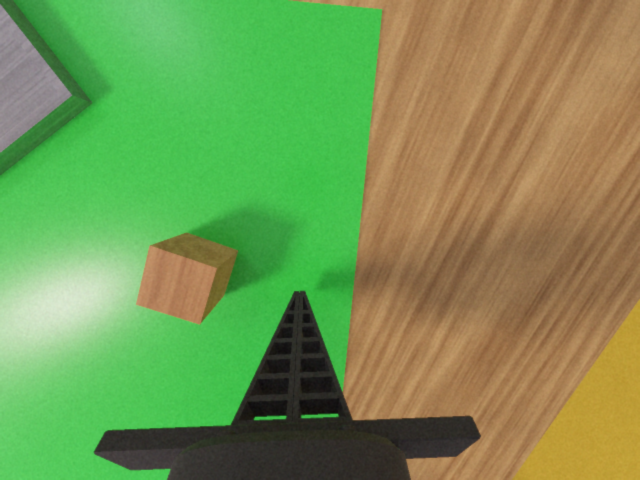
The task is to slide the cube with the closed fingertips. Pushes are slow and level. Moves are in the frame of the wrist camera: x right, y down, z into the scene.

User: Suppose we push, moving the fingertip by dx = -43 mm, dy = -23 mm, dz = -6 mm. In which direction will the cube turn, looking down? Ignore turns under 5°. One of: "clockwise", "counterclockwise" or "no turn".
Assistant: counterclockwise

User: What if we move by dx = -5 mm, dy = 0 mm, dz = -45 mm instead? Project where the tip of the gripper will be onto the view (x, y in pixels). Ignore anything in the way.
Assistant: (278, 326)

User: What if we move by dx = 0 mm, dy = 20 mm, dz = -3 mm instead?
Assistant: (300, 334)
